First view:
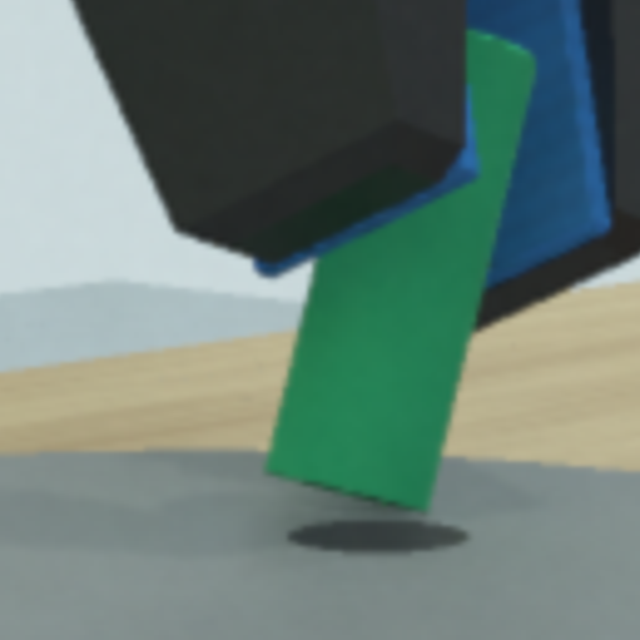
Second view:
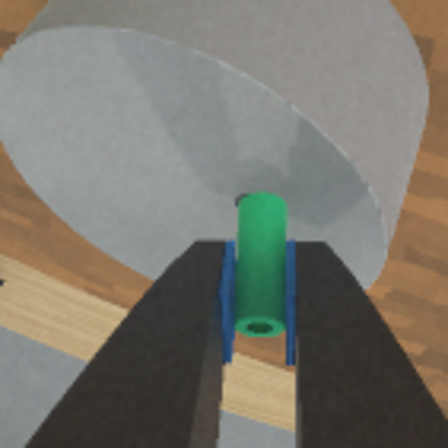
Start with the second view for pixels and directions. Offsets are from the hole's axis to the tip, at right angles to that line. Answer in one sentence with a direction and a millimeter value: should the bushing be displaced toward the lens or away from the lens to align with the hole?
It should be displaced 4.5 mm away from the lens.
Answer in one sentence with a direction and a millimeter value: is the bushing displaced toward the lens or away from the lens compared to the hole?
It is displaced 4.5 mm toward the lens.
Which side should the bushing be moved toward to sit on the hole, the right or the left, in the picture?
left
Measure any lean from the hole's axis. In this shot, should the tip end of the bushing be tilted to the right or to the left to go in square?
It should be tilted to the right.
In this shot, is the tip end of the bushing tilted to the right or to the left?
It's tilted to the left.
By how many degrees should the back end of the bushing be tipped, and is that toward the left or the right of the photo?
18°, toward the left.
